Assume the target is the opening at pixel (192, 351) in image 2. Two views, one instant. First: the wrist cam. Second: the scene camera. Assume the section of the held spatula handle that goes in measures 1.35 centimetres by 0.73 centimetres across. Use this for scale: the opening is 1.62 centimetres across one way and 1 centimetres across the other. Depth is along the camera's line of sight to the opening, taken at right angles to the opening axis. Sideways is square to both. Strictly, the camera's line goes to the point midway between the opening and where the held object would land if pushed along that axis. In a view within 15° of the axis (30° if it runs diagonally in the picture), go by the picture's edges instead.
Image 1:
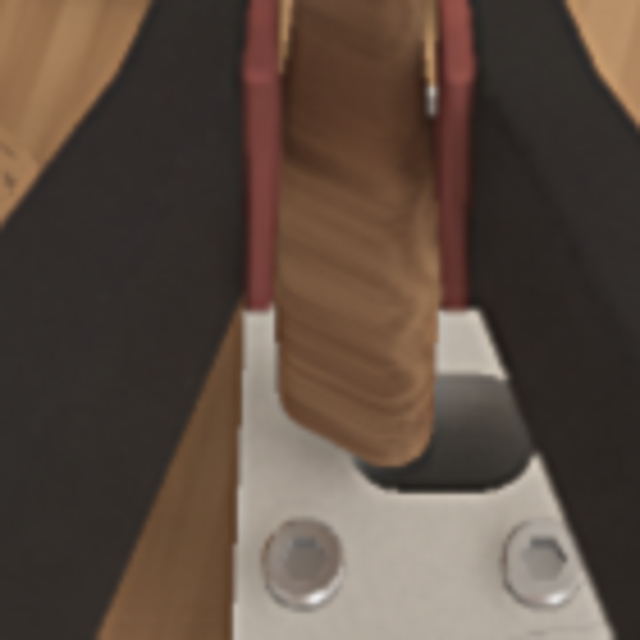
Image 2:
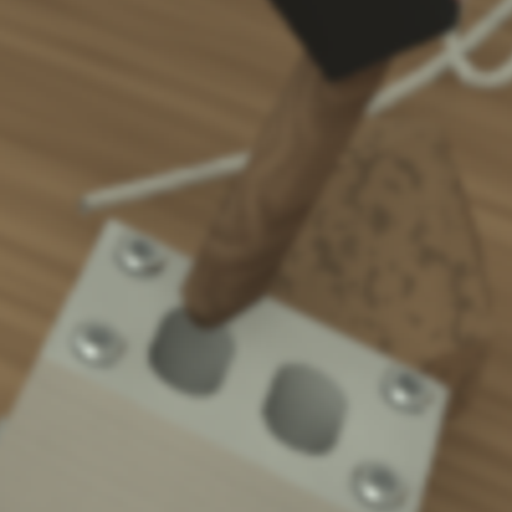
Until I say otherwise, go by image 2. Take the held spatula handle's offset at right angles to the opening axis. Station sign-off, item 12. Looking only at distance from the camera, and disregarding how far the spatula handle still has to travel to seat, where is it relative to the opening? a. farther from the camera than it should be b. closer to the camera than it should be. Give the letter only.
a
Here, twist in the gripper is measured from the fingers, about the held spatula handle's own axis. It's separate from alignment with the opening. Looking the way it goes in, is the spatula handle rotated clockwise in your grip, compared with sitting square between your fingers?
Yes
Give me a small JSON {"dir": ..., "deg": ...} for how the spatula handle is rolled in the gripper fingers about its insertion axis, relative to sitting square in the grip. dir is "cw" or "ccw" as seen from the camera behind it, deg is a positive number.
{"dir": "cw", "deg": 27.3}
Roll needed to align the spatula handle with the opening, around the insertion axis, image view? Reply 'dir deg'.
ccw 27.3
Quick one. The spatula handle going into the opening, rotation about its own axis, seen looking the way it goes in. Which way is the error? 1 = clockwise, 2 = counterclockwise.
1
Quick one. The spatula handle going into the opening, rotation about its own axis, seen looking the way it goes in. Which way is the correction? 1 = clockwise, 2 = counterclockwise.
2
